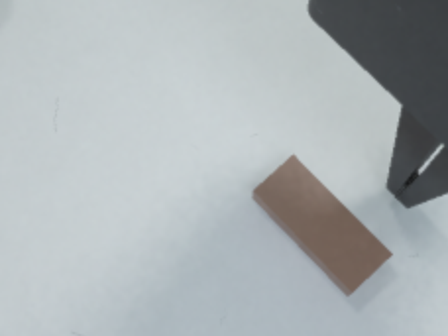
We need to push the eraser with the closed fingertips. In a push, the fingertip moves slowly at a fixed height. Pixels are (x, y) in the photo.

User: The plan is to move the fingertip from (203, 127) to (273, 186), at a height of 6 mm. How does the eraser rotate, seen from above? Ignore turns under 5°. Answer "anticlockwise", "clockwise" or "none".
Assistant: none
